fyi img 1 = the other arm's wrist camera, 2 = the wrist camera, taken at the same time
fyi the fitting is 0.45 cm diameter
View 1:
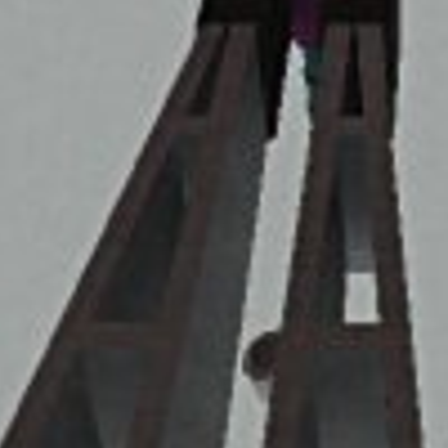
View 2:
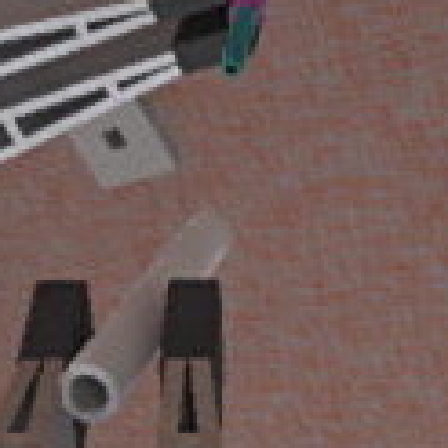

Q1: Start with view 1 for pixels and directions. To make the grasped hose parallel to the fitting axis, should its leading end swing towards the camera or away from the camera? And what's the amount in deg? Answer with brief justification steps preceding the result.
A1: Leading end at (267, 353)
10 mm back along its center line: (295, 398)
If it were straight, that would be at (273, 398)
The difference has a component of 4.9 px towards the camera
At about 6.69 px/mm, that's 4.9 / 6.69 = 0.7 mm
Its back end leans asin(0.7 / 10) = 4° that way, so its leading end points away from the camera
Final answer: Towards, 4°
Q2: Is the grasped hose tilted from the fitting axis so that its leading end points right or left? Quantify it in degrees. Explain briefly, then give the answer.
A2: Leading end at (267, 353)
10 mm back along its center line: (295, 398)
If it were straight, that would be at (273, 398)
The difference has a component of 21.1 px right
At about 7.63 px/mm, that's 21.1 / 7.63 = 2.8 mm
Its back end leans asin(2.8 / 10) = 16° that way, so its leading end points left
Final answer: Left, 16°
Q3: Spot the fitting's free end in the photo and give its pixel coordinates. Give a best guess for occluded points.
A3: (330, 161)
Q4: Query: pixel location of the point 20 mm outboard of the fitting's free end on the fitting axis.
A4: (340, 267)
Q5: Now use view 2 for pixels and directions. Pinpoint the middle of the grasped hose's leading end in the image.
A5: (208, 233)
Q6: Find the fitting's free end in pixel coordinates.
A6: (231, 69)
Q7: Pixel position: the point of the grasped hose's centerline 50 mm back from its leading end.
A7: (95, 384)
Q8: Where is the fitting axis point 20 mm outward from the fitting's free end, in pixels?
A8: (214, 130)
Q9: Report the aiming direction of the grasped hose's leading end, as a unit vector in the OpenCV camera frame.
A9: [0.22, -0.31, 0.93]
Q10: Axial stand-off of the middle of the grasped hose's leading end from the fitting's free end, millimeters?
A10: 33.3 mm
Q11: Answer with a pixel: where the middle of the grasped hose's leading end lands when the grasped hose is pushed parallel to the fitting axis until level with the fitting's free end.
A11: (235, 121)
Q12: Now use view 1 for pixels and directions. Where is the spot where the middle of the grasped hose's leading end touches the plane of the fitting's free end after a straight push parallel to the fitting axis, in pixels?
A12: (243, 182)
